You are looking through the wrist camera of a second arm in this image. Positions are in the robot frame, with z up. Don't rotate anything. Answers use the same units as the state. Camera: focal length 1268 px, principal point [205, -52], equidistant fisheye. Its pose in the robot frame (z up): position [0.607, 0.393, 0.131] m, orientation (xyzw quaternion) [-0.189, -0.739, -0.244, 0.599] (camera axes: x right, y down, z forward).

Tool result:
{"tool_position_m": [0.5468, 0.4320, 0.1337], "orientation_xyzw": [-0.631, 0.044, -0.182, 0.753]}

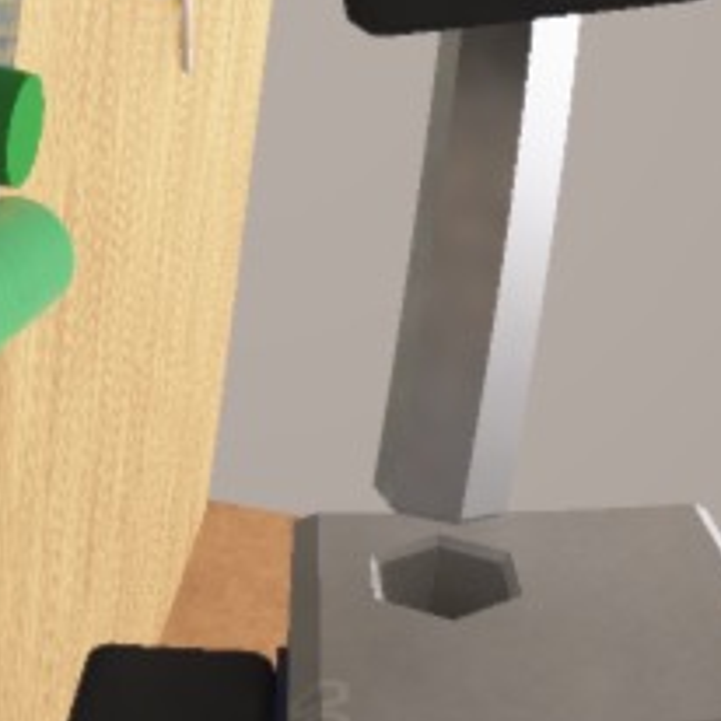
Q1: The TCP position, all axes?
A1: [0.5468, 0.4320, 0.1337]

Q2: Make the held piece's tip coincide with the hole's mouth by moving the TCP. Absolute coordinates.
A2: [0.5475, 0.4385, 0.1352]
